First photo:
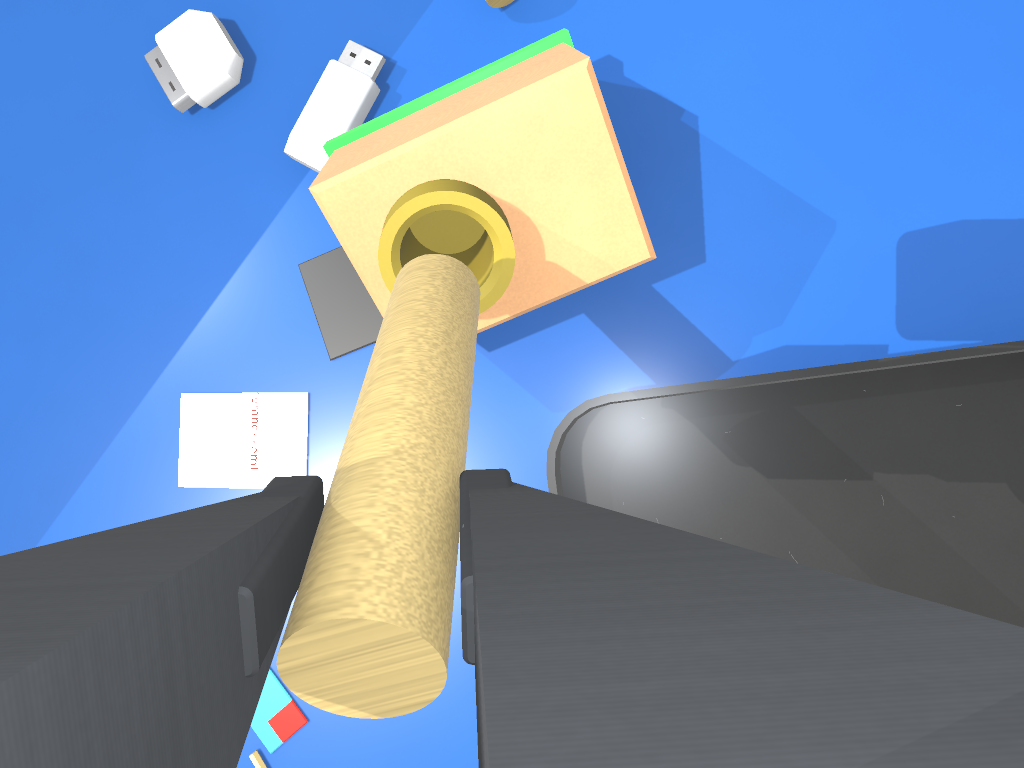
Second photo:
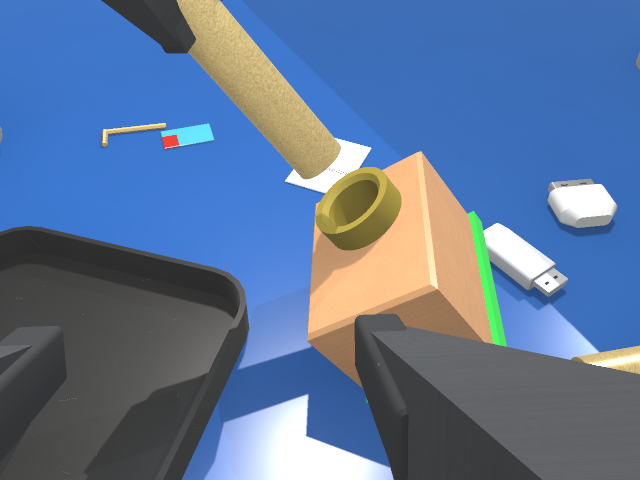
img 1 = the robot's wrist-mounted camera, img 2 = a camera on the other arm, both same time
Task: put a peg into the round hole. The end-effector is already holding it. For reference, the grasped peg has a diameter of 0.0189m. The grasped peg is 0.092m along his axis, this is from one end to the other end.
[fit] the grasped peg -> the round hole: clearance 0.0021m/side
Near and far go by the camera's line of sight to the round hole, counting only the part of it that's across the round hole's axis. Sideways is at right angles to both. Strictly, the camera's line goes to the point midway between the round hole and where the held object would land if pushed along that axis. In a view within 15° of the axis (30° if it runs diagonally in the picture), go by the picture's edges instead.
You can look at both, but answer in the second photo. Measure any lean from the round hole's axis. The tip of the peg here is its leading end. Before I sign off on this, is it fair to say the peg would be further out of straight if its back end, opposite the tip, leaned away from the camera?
Yes

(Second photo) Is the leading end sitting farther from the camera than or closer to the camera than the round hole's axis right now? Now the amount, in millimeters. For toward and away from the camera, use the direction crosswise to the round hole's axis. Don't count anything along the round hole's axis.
farther, 1.8 mm

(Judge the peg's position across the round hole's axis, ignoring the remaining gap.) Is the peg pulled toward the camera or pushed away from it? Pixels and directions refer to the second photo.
pushed
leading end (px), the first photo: [437, 293]
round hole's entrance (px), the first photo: [447, 259]
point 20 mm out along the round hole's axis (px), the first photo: [446, 290]
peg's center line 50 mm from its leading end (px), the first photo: [408, 437]
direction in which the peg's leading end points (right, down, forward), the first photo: [0.00, -0.57, 0.82]
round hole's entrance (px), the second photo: [350, 199]
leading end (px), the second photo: [320, 161]
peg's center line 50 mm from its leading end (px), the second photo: [230, 57]
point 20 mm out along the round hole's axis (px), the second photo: [320, 165]
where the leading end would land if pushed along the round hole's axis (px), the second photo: [350, 195]
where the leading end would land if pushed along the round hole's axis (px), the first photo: [438, 261]

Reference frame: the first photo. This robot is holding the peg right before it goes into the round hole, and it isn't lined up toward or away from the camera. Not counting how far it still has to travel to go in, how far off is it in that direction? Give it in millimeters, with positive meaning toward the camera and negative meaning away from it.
-0.7 mm

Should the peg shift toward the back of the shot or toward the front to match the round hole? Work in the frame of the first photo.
Toward the front
